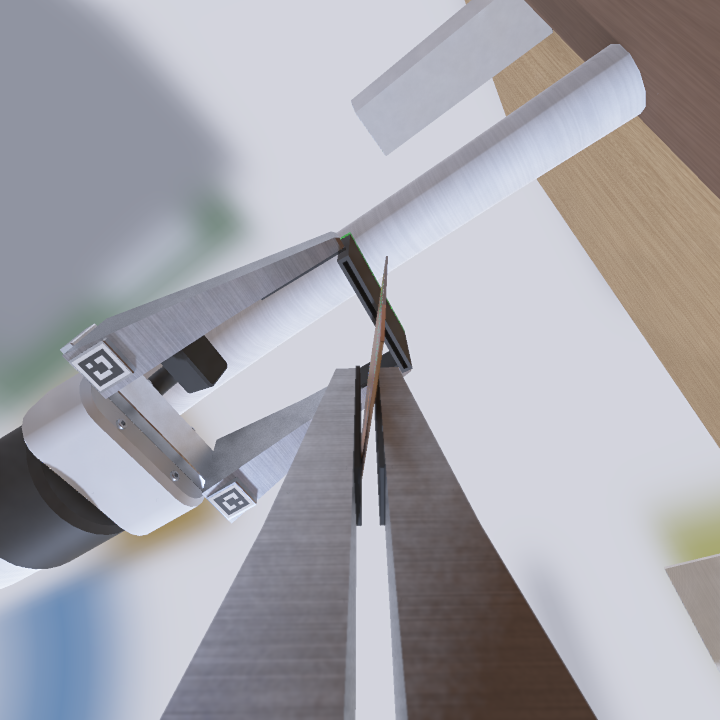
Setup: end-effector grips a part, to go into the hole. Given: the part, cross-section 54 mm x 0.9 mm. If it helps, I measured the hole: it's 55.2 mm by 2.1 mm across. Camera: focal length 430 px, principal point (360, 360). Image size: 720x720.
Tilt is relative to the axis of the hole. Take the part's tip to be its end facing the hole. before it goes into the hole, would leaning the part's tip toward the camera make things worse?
no
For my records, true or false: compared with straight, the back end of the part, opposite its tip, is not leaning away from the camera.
True
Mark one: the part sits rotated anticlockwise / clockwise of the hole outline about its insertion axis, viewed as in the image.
clockwise
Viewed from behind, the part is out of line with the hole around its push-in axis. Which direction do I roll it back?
Counterclockwise
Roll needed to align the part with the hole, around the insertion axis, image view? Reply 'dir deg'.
ccw 36
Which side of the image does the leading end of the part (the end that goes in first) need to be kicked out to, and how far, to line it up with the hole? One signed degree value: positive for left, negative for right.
4°
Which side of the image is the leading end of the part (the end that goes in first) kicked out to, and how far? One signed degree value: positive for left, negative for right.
-4°
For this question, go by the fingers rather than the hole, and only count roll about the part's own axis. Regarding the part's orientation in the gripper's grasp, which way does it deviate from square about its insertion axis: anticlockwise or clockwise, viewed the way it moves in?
Clockwise
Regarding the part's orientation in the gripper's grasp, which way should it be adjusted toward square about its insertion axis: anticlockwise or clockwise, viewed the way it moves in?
Anticlockwise
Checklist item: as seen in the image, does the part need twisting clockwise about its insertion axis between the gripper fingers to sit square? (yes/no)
No
